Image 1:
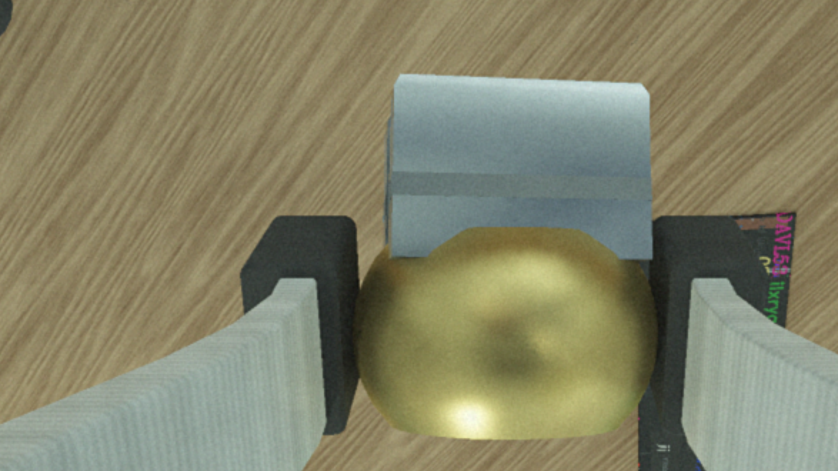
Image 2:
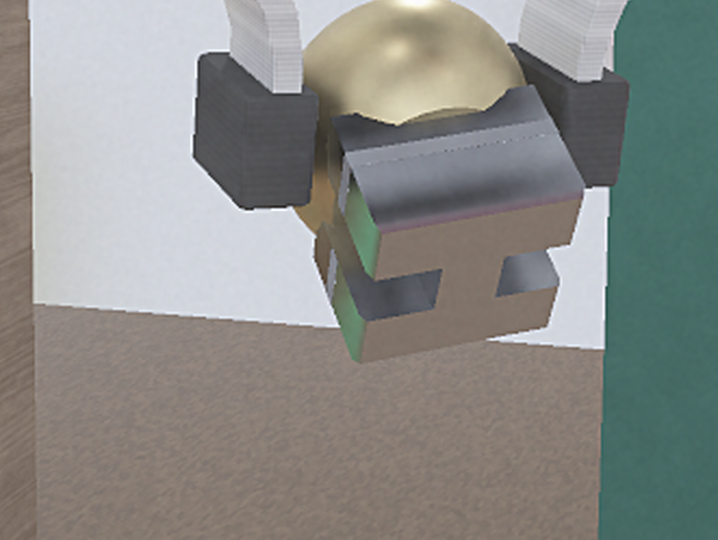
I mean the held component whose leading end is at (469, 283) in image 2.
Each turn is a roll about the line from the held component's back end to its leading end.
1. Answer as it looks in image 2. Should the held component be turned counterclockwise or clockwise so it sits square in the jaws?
clockwise
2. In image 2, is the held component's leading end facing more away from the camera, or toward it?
toward
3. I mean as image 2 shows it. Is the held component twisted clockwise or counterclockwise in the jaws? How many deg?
counterclockwise, 9°
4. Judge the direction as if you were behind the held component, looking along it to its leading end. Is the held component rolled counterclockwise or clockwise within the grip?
clockwise
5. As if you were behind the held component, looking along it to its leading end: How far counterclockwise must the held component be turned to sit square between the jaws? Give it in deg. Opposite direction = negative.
9
